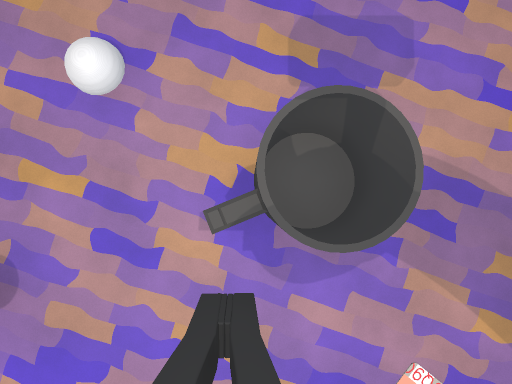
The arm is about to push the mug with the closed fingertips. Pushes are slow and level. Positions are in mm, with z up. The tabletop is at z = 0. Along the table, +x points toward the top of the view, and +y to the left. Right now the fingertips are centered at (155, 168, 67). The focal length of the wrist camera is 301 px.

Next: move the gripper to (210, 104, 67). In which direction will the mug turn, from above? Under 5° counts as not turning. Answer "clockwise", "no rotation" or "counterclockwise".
counterclockwise

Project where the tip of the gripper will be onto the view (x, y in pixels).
(364, 190)

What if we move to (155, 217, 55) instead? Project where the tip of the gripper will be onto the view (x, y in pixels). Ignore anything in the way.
(132, 301)

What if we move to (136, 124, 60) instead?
(320, 342)

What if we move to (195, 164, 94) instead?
(234, 226)
